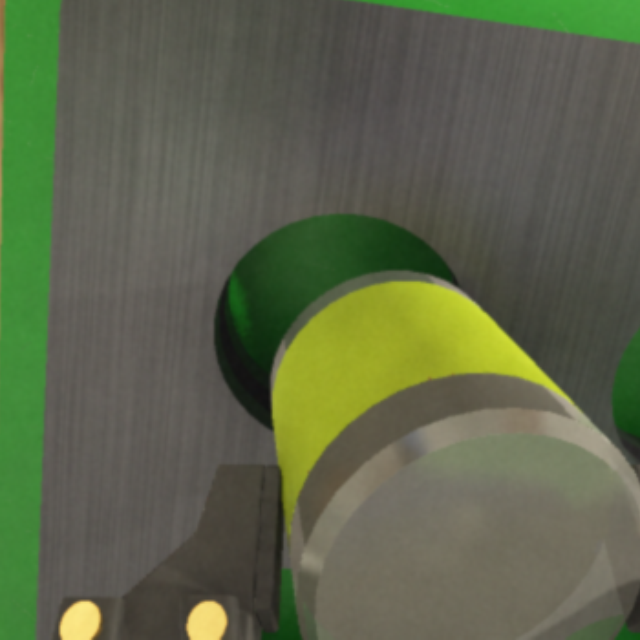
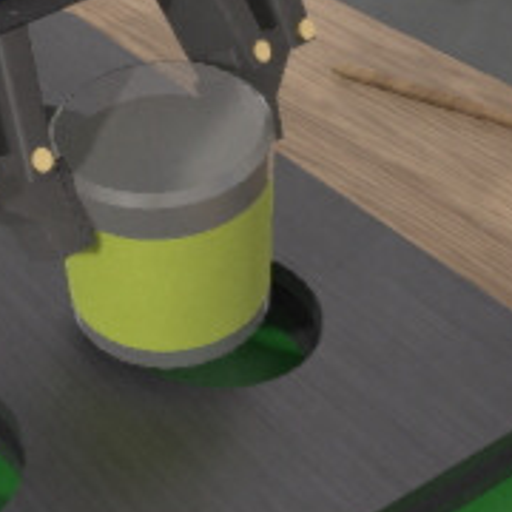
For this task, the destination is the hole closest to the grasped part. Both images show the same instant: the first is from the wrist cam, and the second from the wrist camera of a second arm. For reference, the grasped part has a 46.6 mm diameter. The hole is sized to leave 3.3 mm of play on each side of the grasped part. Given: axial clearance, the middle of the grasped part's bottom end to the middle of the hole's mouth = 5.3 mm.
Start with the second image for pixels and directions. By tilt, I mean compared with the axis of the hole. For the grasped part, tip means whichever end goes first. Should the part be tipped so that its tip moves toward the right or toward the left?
Its tip should move toward the left.
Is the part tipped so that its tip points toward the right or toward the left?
Its tip points toward the right.
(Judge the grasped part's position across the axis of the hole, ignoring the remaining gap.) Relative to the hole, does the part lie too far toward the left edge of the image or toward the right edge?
It lies too far toward the left edge.
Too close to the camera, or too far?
Too close.
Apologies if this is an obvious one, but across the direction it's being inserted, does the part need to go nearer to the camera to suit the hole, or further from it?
further
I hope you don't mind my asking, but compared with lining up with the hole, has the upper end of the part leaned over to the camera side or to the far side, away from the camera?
Camera side
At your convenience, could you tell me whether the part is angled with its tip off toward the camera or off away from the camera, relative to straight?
Away
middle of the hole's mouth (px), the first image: (341, 337)
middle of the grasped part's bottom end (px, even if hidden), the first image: (385, 376)
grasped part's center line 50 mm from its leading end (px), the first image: (479, 572)
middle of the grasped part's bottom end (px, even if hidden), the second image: (170, 297)
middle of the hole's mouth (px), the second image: (211, 310)
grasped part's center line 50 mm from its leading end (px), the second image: (158, 132)
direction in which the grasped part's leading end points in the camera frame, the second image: [0.14, 0.64, 0.75]
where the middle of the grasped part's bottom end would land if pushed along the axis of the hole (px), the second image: (168, 314)
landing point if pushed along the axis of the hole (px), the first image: (383, 363)
